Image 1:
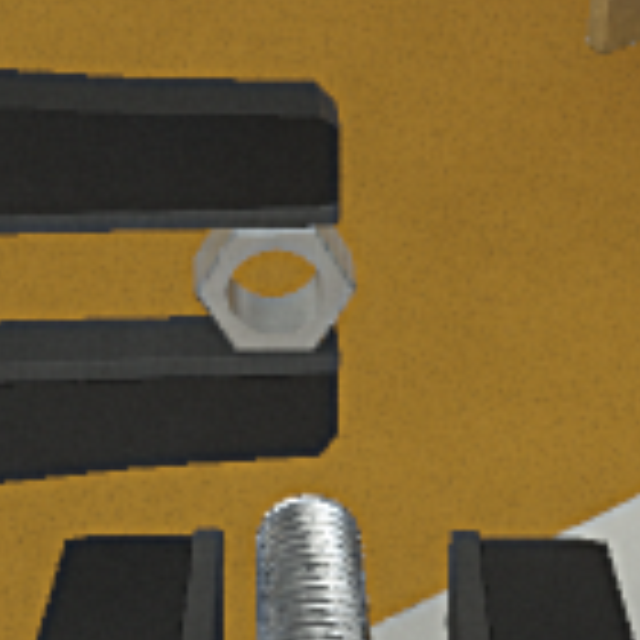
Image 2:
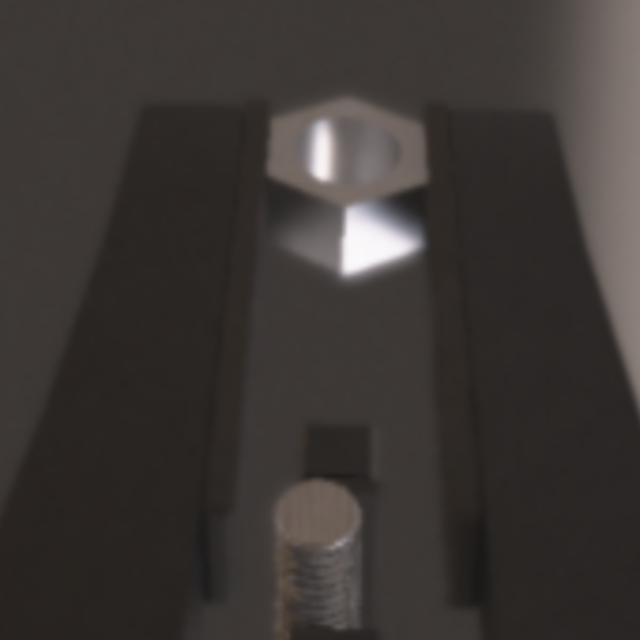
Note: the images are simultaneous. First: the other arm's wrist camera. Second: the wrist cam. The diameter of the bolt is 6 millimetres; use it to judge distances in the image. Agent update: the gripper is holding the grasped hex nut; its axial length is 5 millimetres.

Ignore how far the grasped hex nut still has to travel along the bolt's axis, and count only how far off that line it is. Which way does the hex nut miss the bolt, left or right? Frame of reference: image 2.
right
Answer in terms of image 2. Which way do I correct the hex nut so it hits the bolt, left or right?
left
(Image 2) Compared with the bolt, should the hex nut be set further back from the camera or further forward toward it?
Further back
